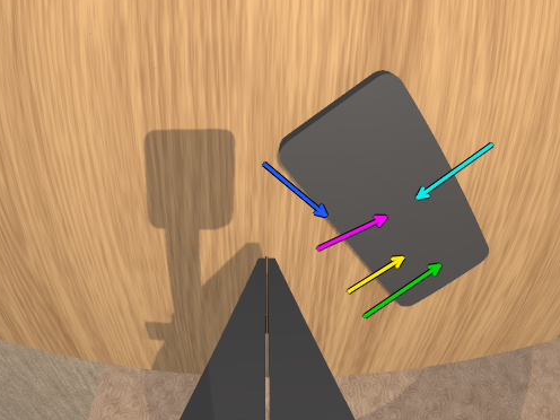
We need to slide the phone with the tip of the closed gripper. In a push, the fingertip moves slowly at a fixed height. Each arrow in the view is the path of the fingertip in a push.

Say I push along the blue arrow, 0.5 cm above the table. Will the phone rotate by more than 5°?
No.
